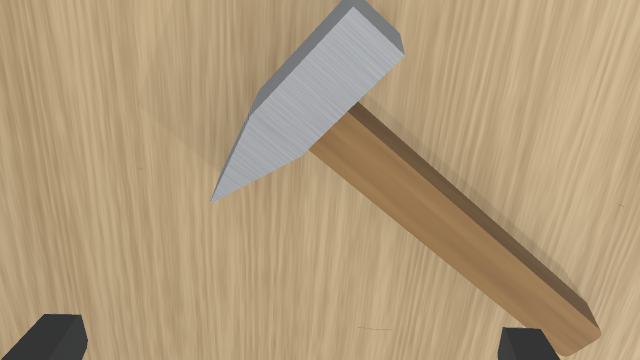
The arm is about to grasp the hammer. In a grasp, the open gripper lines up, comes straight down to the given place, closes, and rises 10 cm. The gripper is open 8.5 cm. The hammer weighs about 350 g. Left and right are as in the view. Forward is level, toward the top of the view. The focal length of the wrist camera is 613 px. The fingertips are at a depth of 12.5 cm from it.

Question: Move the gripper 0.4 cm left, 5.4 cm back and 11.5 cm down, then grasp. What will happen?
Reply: A finger hits the hammer on the way in.

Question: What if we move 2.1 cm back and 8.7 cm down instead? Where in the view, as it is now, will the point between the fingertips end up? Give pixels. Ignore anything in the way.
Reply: (312, 195)

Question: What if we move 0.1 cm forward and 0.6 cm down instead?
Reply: (292, 309)

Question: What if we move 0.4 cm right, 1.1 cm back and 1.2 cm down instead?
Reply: (310, 330)

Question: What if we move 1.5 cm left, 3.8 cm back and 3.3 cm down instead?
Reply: (250, 344)
